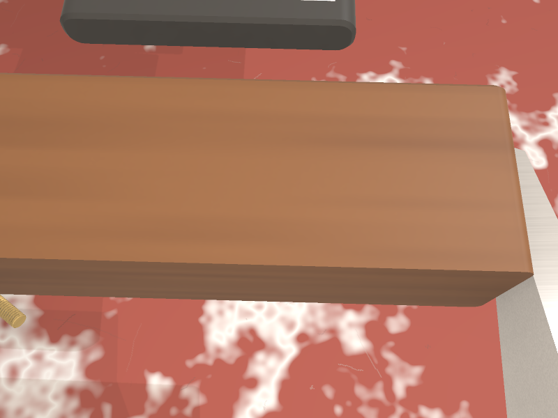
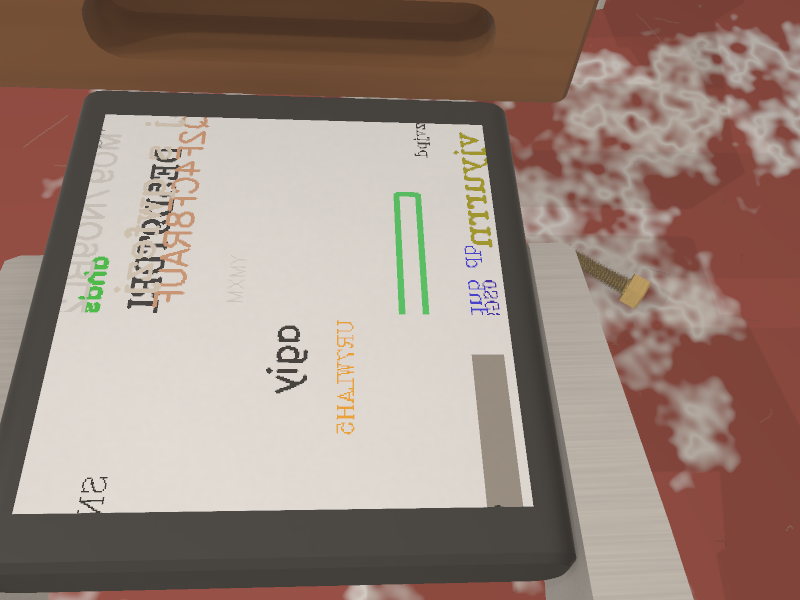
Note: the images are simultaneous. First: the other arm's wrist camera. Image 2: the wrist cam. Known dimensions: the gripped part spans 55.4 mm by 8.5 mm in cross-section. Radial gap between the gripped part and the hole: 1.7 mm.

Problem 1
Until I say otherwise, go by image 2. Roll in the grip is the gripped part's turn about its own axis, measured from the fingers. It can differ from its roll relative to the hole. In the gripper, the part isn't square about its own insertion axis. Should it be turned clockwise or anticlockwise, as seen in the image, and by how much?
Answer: anticlockwise, 4°

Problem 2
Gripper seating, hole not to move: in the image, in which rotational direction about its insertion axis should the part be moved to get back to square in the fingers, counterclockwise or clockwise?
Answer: Counterclockwise

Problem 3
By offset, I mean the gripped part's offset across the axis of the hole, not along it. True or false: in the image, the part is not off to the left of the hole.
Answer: True

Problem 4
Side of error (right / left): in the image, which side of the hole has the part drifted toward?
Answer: Right

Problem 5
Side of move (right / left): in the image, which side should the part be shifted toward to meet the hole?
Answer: Left
